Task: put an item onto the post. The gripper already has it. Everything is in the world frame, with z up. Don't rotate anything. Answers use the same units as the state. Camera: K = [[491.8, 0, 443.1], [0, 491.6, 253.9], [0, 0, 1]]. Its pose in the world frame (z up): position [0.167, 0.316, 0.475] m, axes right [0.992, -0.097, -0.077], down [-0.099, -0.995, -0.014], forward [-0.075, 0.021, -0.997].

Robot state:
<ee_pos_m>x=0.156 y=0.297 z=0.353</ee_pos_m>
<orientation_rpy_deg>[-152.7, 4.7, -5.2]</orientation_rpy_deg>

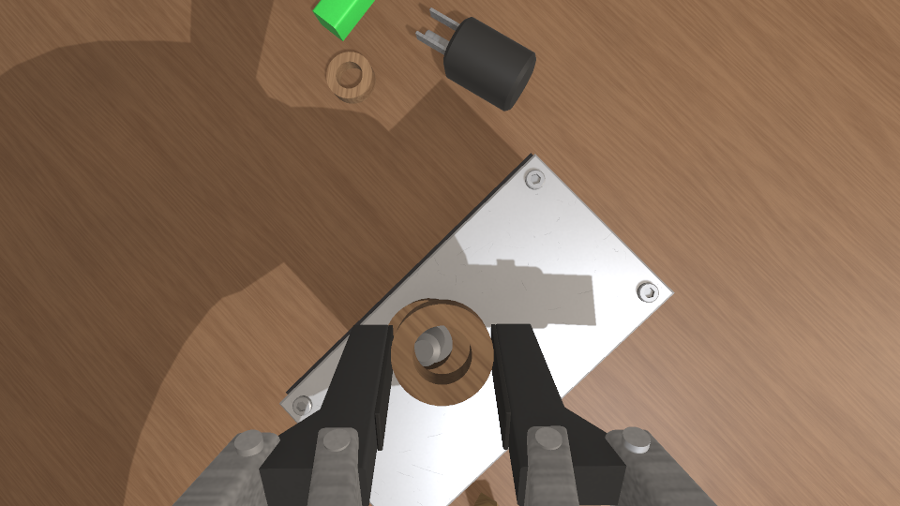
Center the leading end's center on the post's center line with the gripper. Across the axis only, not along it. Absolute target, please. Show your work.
Now at x=0.156 y=0.297 z=0.353
Move by x=-0.005 y=-0.001 z=0.000
x: 0.156 - 0.005 = 0.151
y: 0.297 - 0.001 = 0.296
z: 0.353 + 0.000 = 0.353
Answer: x=0.151 y=0.296 z=0.353
